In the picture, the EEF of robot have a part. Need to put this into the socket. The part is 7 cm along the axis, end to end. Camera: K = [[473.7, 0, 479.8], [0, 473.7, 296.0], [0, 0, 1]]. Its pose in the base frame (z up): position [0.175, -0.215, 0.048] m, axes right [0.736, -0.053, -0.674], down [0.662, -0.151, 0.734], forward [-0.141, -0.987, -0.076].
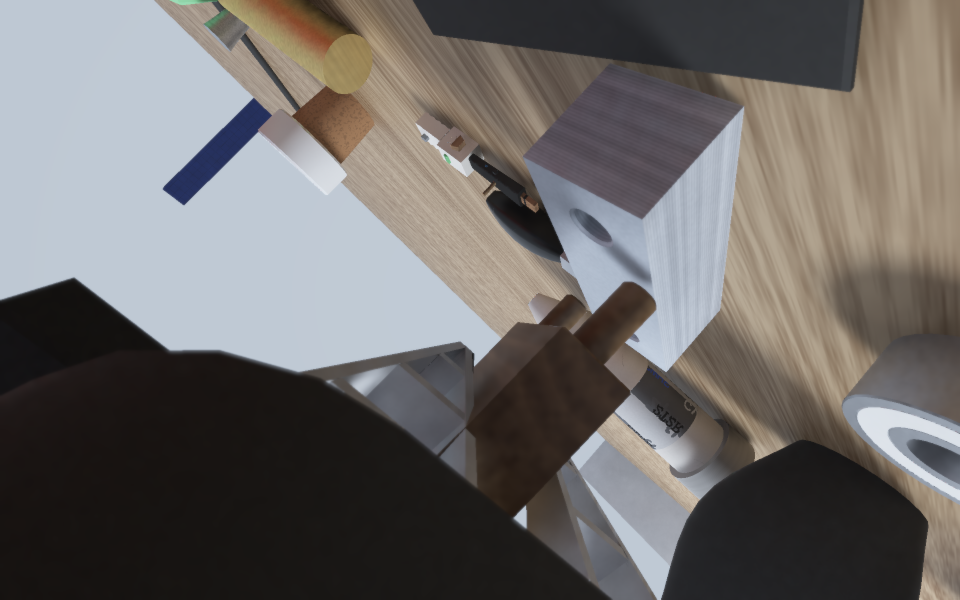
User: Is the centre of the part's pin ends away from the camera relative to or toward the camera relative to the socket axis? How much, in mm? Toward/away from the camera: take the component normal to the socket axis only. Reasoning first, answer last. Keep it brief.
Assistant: Leading end at (602, 298), socket at (610, 288)
Gap along the axis ≈ 1.5 mm
Pushed straight in, it lands at (607, 293)
Its miss has a component of 5.7 px away from the camera
Scale that way ≈ 1.24 px/mm
Offset = 5.7 / 1.24 = 4.6 mm
Answer: away, 4.6 mm
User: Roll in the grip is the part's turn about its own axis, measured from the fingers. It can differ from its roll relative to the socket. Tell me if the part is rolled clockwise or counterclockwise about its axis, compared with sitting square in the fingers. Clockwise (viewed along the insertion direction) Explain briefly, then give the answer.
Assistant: Across its leading end, its midline runs from (591, 287) to (614, 309)
Square in the fingers, that would run from (592, 287) to (612, 309)
So it's rolled about 12° counterclockwise
Answer: counterclockwise
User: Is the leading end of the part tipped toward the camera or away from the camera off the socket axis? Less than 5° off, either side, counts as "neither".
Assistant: neither
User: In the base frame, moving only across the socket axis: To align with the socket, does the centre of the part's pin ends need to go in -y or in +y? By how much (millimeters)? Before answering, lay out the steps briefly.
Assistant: Move right ≈ -0.2 mm, along [1.00, 0.05, 0.00]
Move away from the camera ≈ -4.6 mm, along [0.05, -1.00, 0.00]
y: -0.2 × 0.05 + -4.6 × -1.0 = 4.6 mm
Answer: +y, 4.6 mm
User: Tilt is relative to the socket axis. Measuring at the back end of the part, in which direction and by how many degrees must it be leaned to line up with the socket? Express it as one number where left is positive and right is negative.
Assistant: -2°
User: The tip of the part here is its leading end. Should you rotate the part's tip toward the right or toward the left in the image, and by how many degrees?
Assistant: Toward the left, 2°
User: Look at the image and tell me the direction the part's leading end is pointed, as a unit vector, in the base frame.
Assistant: [0.04, 0.02, -1.00]
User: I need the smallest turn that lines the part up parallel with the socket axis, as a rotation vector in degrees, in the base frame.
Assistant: [-1, 2, 0]
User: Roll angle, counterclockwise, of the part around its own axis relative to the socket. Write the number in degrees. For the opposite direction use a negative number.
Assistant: -34
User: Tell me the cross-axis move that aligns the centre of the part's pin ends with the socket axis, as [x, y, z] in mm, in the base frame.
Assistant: [-0.4, 4.6, 0.0]
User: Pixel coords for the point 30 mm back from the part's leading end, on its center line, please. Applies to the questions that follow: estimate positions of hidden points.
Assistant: (506, 399)
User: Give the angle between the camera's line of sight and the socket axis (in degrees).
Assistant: 75°
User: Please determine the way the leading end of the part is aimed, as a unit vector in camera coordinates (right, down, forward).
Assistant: [0.70, -0.71, 0.05]
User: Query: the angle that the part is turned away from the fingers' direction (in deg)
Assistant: 74°
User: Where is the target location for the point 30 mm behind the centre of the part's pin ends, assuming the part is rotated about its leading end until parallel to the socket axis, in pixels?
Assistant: (510, 402)
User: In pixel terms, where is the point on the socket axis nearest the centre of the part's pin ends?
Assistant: (605, 294)
